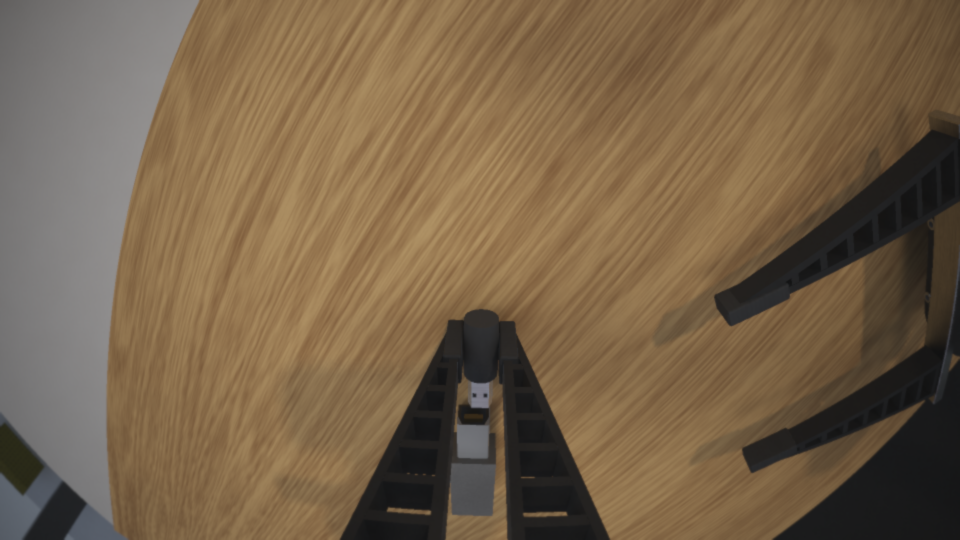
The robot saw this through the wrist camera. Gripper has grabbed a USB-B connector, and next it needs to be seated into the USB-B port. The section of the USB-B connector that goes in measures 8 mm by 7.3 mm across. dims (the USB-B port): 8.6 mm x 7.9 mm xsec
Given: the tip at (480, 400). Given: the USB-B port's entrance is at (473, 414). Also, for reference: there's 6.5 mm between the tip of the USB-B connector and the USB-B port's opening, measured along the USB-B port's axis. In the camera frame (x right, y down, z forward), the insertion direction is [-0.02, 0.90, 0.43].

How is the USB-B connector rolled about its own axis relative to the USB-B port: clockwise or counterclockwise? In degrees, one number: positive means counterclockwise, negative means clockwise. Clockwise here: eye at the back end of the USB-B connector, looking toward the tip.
0
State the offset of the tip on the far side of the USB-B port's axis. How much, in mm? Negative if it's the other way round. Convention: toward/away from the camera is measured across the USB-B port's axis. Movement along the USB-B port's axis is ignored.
0.0
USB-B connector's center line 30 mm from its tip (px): (481, 326)
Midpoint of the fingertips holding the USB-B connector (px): (481, 333)
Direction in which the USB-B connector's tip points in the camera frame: [-0.01, 0.90, 0.43]
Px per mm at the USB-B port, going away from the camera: 2.0
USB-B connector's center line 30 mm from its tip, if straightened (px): (481, 326)
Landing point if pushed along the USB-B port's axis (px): (479, 414)
